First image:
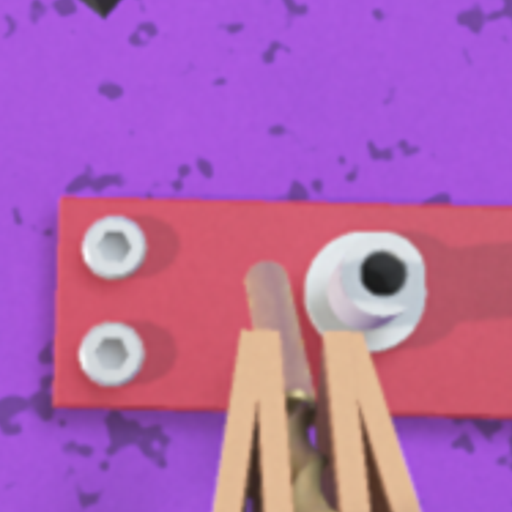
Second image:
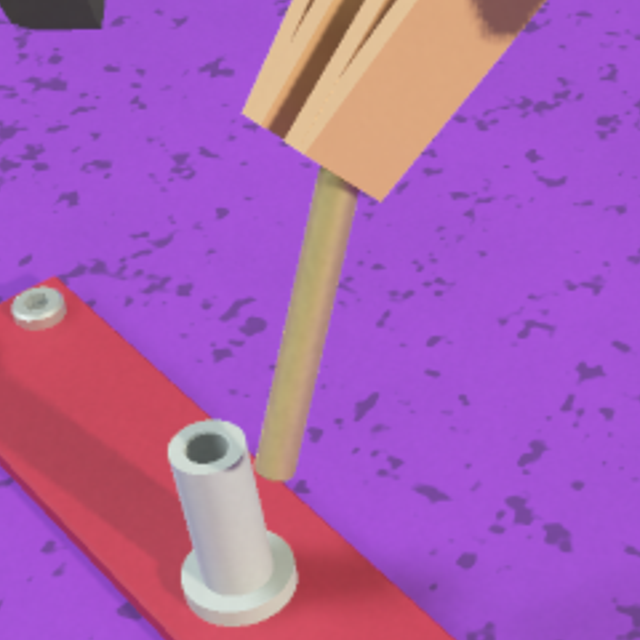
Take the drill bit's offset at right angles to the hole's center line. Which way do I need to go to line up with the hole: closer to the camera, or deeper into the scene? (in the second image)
Deeper into the scene.
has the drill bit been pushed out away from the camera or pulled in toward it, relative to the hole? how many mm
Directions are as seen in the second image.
pulled in toward the camera, 8.8 mm
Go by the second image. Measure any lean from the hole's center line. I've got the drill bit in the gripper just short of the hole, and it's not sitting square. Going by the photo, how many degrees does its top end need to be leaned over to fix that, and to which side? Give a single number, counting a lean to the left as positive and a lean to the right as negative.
22°
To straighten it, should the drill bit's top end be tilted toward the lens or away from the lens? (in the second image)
Toward the lens, 13 degrees.
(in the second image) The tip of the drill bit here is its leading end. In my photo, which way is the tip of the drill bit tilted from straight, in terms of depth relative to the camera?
Toward the camera
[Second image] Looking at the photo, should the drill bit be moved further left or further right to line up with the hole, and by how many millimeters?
Further left, 5.2 mm
